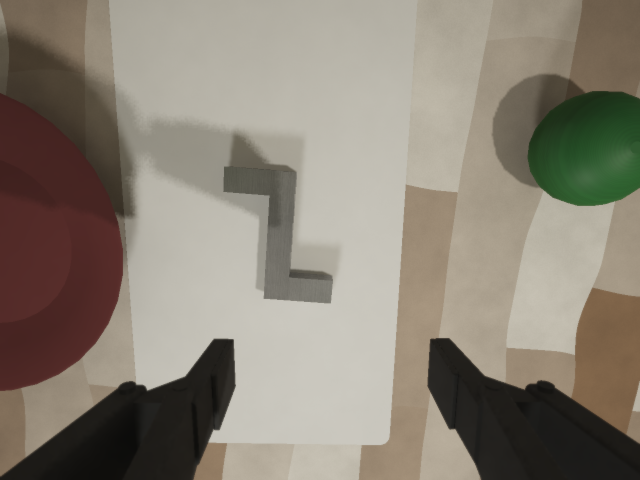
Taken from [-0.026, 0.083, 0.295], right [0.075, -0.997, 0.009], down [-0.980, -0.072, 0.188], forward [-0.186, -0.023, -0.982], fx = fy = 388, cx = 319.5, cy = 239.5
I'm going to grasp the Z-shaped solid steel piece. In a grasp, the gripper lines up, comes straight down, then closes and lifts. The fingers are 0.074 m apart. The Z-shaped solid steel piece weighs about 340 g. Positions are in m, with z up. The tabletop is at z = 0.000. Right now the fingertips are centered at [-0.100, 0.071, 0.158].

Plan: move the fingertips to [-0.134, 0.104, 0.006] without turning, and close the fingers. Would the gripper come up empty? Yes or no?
Yes

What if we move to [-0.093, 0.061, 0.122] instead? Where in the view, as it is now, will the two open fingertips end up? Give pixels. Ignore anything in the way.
[272, 313] and [429, 313]

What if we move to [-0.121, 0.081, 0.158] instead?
[207, 411] and [396, 411]
